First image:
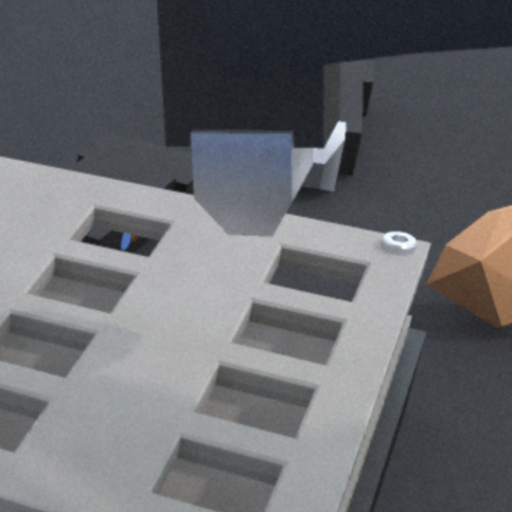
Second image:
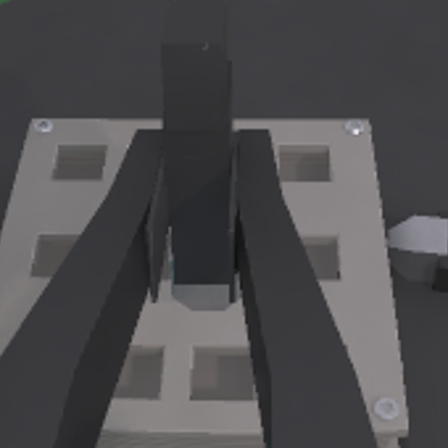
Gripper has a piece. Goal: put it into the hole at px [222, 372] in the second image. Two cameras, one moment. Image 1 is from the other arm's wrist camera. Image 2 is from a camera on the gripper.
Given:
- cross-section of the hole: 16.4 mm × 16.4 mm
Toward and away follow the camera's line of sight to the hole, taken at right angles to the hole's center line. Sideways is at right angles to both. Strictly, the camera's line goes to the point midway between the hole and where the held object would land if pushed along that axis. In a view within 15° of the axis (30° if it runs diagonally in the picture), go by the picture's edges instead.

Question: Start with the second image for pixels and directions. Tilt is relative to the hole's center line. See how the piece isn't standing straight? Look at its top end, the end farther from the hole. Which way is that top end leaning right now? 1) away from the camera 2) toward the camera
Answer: 1
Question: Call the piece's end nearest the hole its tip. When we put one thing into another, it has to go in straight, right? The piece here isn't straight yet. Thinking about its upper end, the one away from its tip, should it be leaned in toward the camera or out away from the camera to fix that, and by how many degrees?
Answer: In toward the camera, 11 degrees.
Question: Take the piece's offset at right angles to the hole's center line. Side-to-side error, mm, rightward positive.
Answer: -2.4 mm
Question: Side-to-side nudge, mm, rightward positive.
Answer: 2.4 mm
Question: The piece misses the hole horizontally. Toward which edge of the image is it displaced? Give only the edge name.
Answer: left
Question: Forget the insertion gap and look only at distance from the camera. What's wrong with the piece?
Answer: Too far from the camera.
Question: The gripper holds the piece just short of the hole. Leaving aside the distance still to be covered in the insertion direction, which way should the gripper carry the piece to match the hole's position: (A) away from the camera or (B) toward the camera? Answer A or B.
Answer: B
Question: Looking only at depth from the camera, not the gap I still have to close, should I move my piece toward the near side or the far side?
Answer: Toward the near side.
